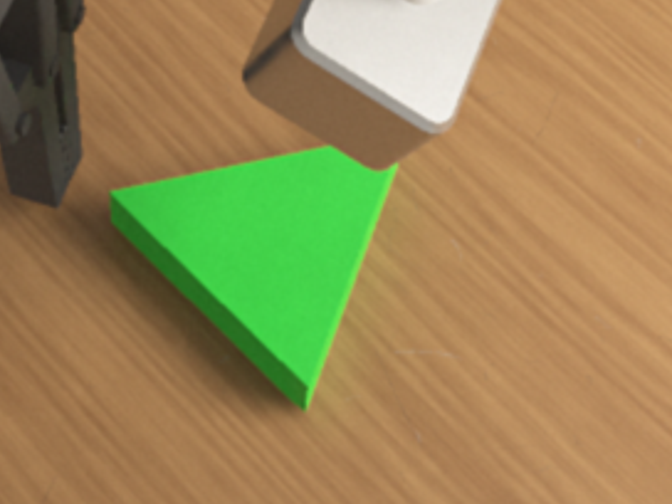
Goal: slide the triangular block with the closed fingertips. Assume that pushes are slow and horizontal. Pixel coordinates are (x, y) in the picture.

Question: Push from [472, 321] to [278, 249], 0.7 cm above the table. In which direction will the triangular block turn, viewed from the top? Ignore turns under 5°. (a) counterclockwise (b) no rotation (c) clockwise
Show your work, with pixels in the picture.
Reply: In the picture, it goes mostly left.
The center of mass is at [272, 247].
The push's line passes through the center of mass.
Pushing left, through the center of mass, slides it with almost no turn.
Answer: b
